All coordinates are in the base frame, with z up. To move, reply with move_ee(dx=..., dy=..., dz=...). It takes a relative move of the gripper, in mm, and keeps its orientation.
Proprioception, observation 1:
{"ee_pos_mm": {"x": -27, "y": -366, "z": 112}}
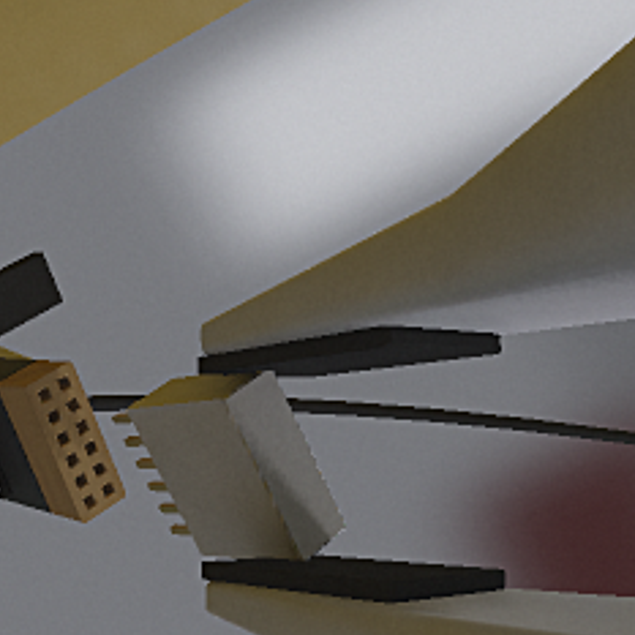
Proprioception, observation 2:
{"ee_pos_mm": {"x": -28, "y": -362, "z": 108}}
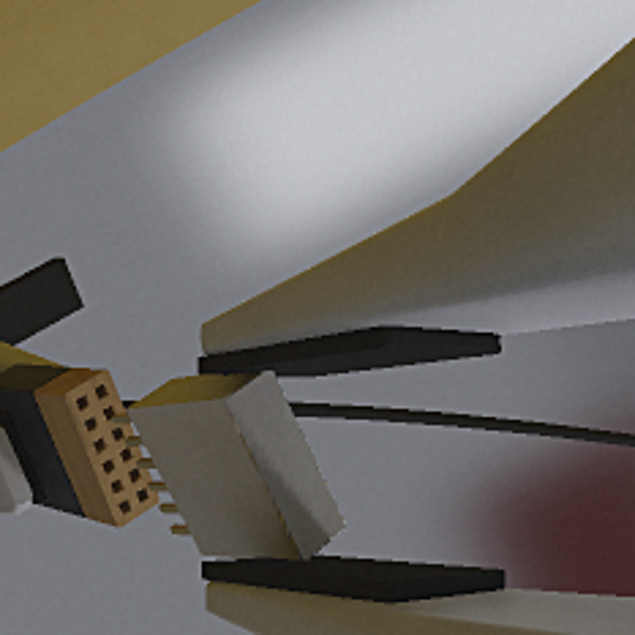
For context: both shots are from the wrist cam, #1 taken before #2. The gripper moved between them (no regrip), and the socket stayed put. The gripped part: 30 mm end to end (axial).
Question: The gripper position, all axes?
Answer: {"x": -28, "y": -362, "z": 108}

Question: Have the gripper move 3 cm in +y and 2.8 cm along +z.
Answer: move_ee(dx=0, dy=30, dz=28)

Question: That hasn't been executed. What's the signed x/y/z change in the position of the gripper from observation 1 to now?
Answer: {"x": -1, "y": 4, "z": -4}
